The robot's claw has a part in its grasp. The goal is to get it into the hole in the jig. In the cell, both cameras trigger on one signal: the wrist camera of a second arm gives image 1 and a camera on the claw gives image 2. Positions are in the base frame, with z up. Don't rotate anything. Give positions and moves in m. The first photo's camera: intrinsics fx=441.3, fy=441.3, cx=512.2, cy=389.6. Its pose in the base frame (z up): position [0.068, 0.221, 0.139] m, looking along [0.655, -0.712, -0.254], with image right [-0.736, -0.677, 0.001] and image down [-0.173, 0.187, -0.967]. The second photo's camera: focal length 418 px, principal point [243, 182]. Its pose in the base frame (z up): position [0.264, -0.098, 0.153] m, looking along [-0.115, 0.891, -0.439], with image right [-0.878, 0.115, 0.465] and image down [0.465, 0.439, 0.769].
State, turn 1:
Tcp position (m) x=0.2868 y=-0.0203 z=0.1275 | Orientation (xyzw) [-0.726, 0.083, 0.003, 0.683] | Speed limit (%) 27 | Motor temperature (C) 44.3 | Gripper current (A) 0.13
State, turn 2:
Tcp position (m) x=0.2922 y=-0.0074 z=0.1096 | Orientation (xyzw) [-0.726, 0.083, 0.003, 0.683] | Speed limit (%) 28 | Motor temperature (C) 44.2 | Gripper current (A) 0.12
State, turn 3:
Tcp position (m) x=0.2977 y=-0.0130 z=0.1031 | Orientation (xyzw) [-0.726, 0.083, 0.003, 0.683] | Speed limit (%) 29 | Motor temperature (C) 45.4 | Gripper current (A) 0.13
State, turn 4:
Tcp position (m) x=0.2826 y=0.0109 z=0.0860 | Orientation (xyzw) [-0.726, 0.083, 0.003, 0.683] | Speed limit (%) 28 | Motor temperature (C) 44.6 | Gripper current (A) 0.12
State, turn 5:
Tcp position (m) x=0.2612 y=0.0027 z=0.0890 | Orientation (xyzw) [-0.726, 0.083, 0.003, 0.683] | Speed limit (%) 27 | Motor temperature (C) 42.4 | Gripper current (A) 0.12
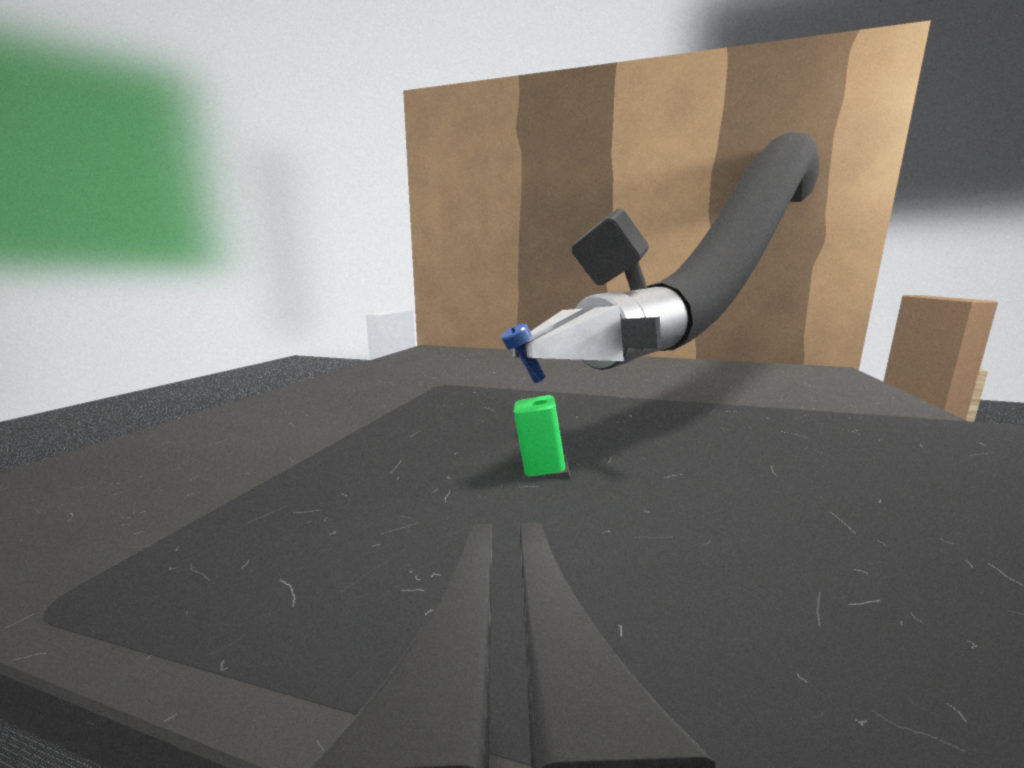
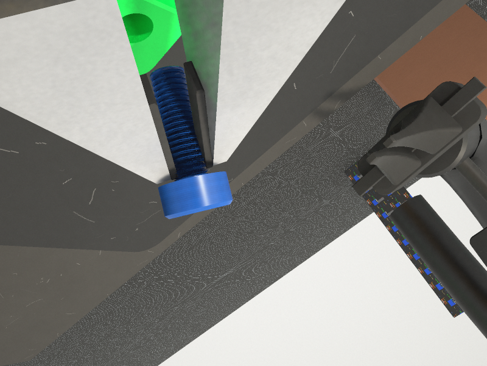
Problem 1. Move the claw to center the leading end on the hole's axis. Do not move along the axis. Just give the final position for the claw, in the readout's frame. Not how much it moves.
x=0.2656 y=0.0017 z=0.0885
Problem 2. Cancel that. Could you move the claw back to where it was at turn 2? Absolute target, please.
x=0.2922 y=-0.0074 z=0.1096
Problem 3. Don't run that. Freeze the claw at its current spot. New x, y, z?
x=0.2612 y=0.0027 z=0.0890
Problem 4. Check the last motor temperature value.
42.4 C
